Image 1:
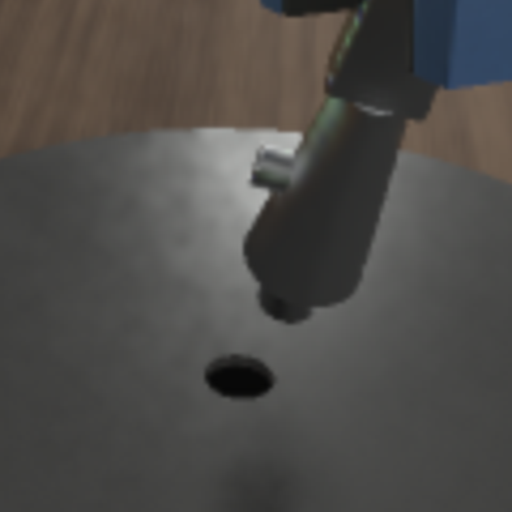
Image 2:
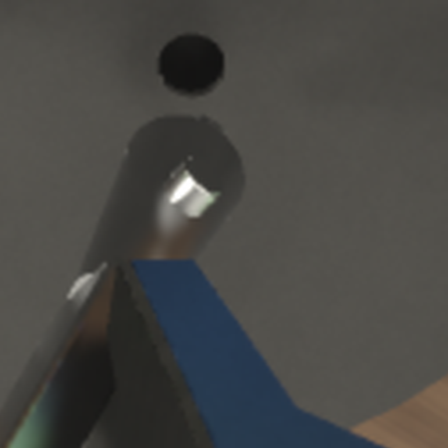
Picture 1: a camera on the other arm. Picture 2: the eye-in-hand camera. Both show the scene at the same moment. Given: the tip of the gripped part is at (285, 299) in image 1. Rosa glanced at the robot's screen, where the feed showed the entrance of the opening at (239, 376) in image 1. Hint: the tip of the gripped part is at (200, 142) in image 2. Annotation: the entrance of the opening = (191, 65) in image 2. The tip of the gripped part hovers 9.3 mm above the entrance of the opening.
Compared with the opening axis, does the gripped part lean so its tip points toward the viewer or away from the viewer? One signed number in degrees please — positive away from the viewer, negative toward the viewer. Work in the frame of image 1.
15

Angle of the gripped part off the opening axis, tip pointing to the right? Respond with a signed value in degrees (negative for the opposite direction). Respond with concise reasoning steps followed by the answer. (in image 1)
Tip at (285, 299)
30 mm back along its center line: (364, 117)
If it were straight, that would be at (315, 63)
The difference has a component of 52.6 px to the right
At about 9.98 px/mm, that's 52.6 / 9.98 = 5.3 mm
Its back end leans asin(5.3 / 30) = 10° that way, so its tip points to the left
Answer: -10

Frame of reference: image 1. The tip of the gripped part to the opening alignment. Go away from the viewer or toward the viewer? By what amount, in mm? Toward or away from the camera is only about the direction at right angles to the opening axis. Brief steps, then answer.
Image 1: tip at (285, 299), opening at (239, 376)
Image 2: tip at (200, 142), opening at (191, 65)
Let g be the gap along the axis, d the offset away from image 1's camera, and s the offset to the right in image 1
s ≈ 4.2 mm
In image 1 it looks 9.3 mm out along the axis: 0.78 g + 0.63 d - 0.01 s = 9.3
In image 2 it looks -0.6 mm across the axis (right is positive): 0.7 d - 0.71 s = -0.6
Solving: g = 9.2 mm, d = 3.4 mm
Answer: Toward, 3.4 mm

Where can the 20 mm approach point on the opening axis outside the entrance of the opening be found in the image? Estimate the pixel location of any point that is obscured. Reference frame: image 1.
(255, 233)

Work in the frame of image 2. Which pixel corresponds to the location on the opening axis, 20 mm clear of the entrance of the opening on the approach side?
(205, 143)

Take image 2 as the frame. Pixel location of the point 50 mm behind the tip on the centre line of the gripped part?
(46, 416)

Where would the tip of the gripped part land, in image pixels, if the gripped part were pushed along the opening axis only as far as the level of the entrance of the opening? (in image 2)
(194, 107)

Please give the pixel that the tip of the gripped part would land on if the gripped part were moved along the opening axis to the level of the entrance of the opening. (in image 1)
(277, 363)
